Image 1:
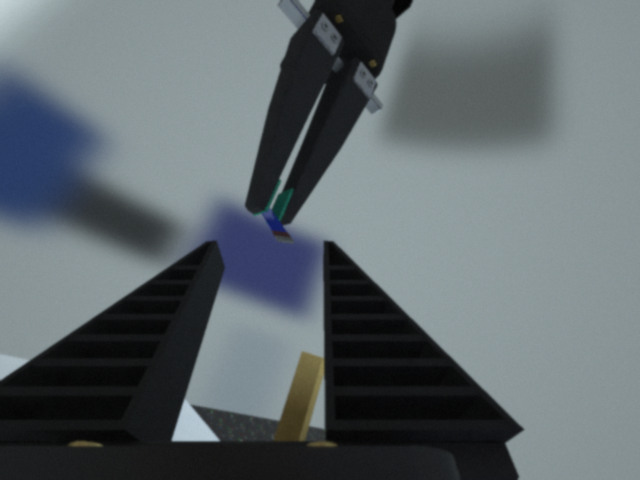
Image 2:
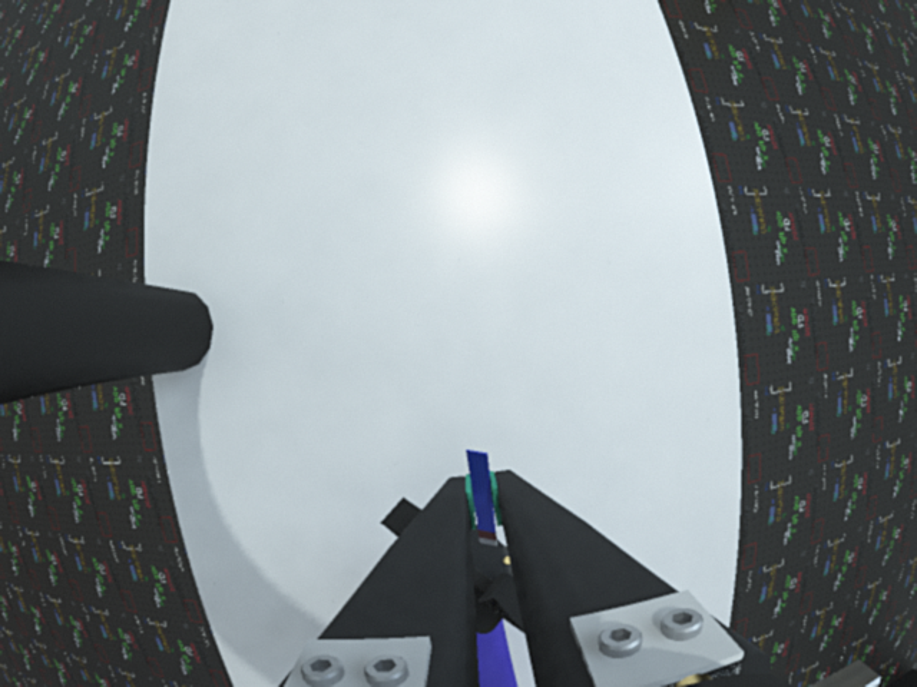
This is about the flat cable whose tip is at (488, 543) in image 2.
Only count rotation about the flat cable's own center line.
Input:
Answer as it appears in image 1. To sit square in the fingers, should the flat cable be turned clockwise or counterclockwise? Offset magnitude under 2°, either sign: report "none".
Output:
Clockwise

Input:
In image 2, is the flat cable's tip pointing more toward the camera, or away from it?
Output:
Away

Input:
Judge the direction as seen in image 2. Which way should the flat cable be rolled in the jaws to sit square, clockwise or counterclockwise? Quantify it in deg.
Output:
Counterclockwise, 23°

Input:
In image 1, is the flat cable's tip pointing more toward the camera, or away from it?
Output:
Toward

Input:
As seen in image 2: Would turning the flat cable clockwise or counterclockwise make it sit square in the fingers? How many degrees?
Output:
Counterclockwise, 23°

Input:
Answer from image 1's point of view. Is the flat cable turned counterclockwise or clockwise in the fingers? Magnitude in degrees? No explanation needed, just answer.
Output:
Counterclockwise, 23°
